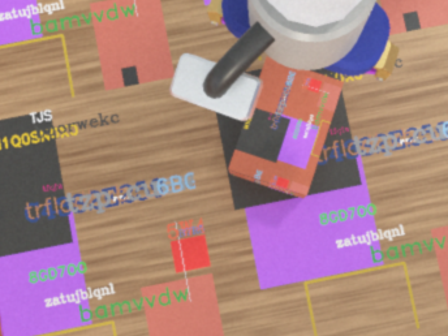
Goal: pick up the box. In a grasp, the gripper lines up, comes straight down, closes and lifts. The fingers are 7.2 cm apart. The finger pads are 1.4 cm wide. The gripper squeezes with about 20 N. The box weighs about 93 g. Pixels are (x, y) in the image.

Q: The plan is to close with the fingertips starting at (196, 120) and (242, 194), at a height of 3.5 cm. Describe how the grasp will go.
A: It slips out as the fingers close.
